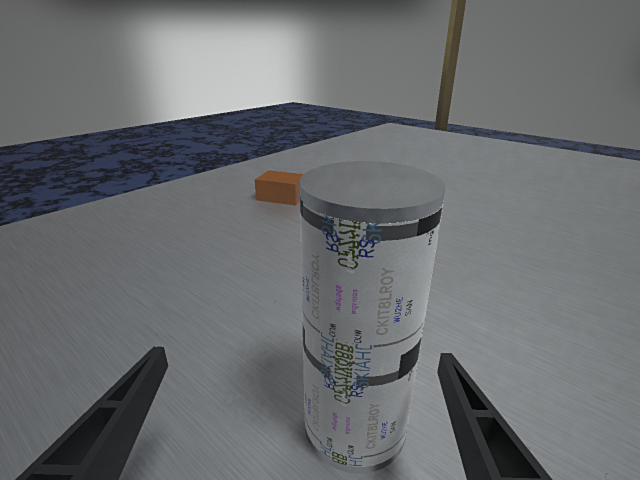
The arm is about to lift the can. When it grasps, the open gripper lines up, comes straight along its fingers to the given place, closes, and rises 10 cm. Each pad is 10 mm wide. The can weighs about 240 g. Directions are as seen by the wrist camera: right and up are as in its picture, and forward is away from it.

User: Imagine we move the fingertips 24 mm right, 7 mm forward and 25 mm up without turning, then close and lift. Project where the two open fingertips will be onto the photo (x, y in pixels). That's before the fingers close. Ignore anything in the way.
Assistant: (228, 292) and (490, 297)

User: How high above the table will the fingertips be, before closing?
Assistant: 86 mm

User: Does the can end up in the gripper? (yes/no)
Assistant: yes

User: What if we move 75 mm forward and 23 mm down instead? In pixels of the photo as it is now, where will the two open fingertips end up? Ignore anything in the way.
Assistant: (216, 357) and (400, 362)

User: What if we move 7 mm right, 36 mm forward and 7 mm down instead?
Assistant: (209, 349) and (431, 354)
